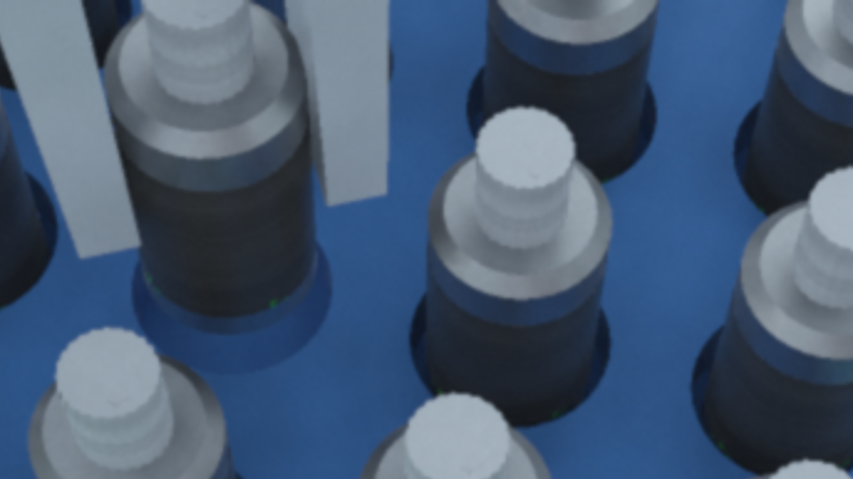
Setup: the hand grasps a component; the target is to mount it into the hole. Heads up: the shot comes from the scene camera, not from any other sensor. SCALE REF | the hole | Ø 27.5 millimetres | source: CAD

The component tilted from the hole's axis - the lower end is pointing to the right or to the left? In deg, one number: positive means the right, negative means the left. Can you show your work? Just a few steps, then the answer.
Lower end at (231, 268)
30 mm back along its center line: (211, 121)
If it were straight, that would be at (206, 122)
The difference has a component of 5.7 px to the right
At about 8.66 px/mm, that's 5.7 / 8.66 = 0.7 mm
Its upper end leans asin(0.7 / 30) = 1° that way, so its lower end points to the left
Answer: -1
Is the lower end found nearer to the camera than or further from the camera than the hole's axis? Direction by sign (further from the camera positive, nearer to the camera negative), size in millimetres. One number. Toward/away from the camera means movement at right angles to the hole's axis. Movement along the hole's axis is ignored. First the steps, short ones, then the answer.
Lower end at (231, 268), hole at (232, 287)
Gap along the axis ≈ 10.8 mm
Pushed straight in, it lands at (238, 313)
Its miss has a component of 27.1 px nearer to the camera
Scale that way ≈ 6.28 px/mm
Offset = 27.1 / 6.28 = 4.3 mm
Answer: -4.3
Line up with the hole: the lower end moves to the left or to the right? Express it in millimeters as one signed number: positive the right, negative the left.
-0.3
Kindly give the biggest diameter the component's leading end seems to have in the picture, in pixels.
143
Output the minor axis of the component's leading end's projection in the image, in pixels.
120
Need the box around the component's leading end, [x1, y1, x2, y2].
[160, 209, 301, 329]
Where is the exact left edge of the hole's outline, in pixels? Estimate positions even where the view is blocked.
(132, 302)
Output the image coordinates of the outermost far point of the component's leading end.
(220, 209)
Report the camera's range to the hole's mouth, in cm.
26.5 cm
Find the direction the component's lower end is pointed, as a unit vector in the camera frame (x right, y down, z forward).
[-0.05, 0.37, 0.93]
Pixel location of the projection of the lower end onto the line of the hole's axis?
(224, 241)
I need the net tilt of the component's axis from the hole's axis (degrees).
1
